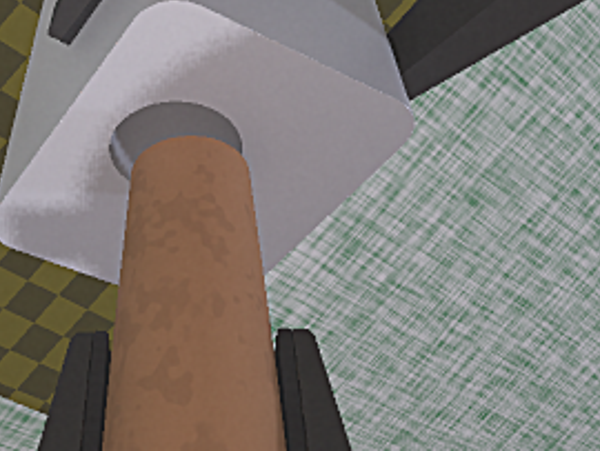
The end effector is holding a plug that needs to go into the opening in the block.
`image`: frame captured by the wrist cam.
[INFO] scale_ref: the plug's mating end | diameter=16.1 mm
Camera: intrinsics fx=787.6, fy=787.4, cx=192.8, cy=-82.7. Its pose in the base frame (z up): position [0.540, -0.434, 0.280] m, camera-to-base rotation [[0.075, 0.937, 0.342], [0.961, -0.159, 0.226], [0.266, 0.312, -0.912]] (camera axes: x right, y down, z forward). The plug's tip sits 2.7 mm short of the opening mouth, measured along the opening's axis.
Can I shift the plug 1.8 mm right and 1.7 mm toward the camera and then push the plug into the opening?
No. That move goes the wrong way. Move the plug 1.8 mm left and 1.7 mm toward the camera. Then slide it straight in.
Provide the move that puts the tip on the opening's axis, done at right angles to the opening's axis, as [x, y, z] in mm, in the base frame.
[-1.8, -1.7, -0.1]
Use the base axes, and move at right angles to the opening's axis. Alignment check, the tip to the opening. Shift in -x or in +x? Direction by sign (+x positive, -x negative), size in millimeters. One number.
-1.8
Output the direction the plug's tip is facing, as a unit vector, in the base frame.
[-0.22, 0.26, -0.94]
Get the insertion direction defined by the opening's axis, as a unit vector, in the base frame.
[-0.20, 0.26, -0.94]
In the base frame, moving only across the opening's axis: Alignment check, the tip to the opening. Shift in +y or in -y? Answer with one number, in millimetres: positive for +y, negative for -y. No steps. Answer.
-1.7
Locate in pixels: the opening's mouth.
(175, 149)
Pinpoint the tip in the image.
(190, 176)
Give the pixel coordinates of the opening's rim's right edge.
(242, 149)
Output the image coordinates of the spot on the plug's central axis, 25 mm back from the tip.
(193, 388)
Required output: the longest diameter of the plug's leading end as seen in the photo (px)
118 px
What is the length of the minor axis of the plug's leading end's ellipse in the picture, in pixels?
78 px
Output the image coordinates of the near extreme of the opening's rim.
(175, 101)
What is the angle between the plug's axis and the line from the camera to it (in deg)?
51 degrees
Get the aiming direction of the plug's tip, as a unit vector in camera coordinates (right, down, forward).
[-0.01, -0.54, 0.84]
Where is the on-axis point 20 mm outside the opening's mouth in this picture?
(174, 299)
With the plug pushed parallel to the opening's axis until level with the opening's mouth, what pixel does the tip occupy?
(190, 159)
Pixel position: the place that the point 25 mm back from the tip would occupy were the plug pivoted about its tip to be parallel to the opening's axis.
(192, 385)
